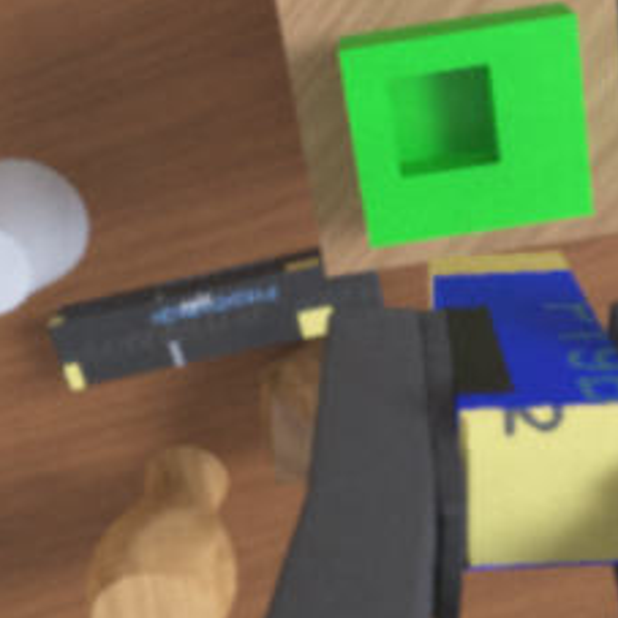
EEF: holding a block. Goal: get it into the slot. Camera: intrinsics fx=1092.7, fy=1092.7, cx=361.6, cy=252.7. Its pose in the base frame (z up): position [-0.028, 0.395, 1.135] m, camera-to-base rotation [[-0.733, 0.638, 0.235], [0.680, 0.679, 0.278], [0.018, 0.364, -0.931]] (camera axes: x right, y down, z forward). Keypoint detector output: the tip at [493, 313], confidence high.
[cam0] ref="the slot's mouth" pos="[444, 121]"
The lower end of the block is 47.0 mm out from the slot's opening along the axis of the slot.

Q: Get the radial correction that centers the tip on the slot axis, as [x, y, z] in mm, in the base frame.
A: [-6.0, -9.3, 0.0]
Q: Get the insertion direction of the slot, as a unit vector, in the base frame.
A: [0.00, 0.00, -1.00]
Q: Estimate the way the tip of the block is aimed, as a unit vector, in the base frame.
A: [0.03, 0.04, -1.00]
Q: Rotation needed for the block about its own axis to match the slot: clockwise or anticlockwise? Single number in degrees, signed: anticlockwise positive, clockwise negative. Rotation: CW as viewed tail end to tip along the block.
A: 6.4
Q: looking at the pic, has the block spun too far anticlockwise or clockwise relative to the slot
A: clockwise
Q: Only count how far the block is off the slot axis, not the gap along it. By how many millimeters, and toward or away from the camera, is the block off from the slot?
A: 10.9 mm away from the camera.
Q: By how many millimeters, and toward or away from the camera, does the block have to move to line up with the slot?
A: 10.9 mm toward the camera.
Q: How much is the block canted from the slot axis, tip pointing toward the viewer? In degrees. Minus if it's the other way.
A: -2.9
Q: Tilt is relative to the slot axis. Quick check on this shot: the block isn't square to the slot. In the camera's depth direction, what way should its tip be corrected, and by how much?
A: Toward the camera, 2.9°
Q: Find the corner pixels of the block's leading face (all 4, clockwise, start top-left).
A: [433, 260], [553, 255], [552, 365], [436, 370]
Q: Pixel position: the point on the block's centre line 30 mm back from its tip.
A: [534, 435]
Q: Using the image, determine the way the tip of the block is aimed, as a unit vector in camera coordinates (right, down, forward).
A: [-0.01, -0.32, 0.95]
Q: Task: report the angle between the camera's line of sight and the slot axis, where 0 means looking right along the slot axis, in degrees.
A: 15.4°
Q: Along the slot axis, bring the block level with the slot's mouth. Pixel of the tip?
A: [454, 189]
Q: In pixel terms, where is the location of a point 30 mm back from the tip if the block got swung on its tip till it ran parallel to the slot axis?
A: [536, 450]
